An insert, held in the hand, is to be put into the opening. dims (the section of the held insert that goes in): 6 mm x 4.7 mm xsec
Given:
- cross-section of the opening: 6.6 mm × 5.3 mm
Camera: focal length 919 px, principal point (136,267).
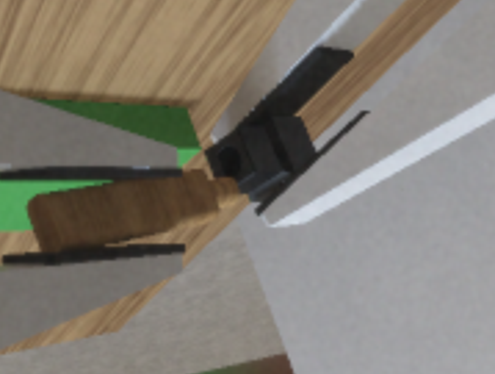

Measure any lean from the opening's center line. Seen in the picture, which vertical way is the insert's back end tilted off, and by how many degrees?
Down, 3.8°
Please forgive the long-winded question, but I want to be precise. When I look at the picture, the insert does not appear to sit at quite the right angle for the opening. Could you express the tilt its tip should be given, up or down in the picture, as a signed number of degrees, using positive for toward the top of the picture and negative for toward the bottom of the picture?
-3.8°
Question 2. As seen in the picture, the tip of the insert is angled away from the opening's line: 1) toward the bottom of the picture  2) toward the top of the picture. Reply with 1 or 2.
2
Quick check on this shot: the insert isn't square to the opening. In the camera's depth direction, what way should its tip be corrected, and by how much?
Away from the camera, 2.0°
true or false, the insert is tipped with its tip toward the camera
true
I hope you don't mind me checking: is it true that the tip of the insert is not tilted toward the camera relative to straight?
No
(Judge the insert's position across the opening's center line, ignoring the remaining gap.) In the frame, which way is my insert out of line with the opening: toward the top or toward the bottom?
bottom
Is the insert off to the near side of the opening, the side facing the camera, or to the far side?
near
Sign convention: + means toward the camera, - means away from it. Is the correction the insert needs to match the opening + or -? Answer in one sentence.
The correction is -.
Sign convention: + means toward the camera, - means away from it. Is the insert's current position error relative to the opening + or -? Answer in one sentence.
The error is +.
